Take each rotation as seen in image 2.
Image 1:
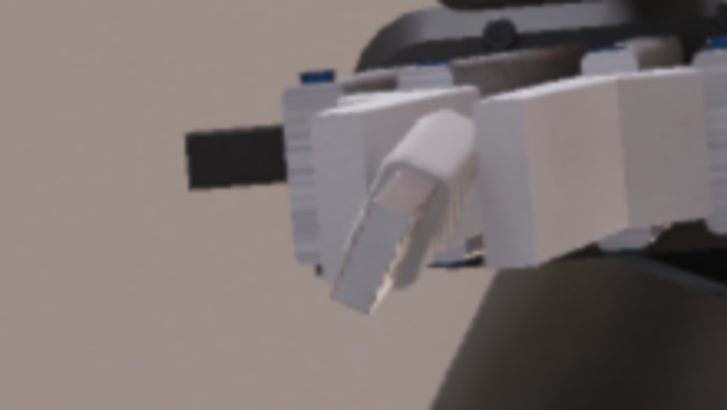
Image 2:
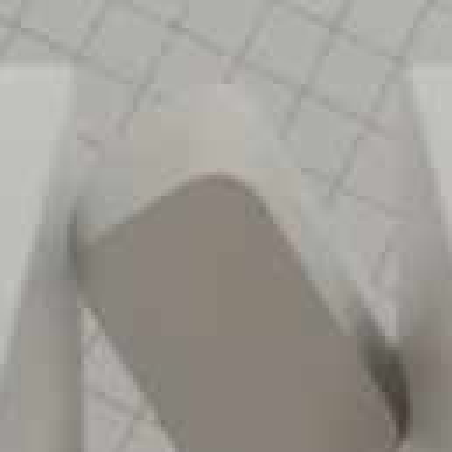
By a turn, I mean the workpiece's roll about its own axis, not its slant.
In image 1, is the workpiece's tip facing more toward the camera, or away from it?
toward

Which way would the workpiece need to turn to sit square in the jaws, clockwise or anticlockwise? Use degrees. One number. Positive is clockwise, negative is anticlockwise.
31
